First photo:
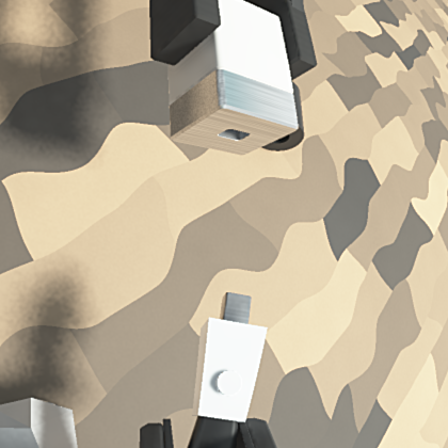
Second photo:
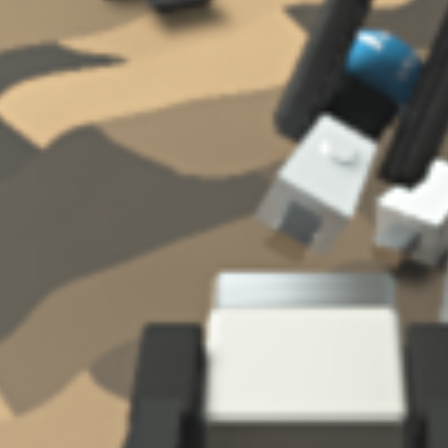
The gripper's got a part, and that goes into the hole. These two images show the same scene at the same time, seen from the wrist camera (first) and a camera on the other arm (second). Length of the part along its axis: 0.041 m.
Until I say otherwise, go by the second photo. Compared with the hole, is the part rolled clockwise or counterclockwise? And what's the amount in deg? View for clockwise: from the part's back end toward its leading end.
26 deg counterclockwise
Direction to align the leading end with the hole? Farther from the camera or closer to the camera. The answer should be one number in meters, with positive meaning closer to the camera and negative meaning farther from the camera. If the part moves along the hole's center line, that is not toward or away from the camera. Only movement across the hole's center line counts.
0.0039
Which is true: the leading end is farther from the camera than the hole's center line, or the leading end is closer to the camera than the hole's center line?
farther
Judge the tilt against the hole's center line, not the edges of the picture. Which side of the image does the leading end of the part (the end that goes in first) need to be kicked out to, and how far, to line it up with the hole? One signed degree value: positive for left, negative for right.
-18°
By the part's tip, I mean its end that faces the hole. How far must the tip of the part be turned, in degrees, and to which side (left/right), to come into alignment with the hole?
18 degrees, right
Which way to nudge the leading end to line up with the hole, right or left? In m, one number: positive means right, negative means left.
0.0020
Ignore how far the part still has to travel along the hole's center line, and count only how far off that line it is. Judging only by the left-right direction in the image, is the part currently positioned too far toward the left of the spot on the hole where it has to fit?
Yes
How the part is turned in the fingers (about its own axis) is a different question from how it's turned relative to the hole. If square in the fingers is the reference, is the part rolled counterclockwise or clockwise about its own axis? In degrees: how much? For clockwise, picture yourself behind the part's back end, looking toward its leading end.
2 deg clockwise
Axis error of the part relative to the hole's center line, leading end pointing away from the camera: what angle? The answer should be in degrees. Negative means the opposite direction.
10
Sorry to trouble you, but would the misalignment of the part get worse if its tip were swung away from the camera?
Yes
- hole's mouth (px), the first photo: (234, 134)
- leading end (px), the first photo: (237, 296)
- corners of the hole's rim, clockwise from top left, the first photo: (216, 135), (229, 128), (251, 134), (238, 140)
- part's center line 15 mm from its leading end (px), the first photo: (223, 384)
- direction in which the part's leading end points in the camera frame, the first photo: [0.22, -0.83, 0.51]
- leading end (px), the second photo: (285, 246)
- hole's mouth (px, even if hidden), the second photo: (304, 344)
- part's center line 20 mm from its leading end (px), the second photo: (339, 148)
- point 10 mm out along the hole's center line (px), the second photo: (304, 291)
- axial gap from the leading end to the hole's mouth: 0.0269 m
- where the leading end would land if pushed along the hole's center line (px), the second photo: (283, 379)
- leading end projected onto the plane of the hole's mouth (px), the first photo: (229, 144)
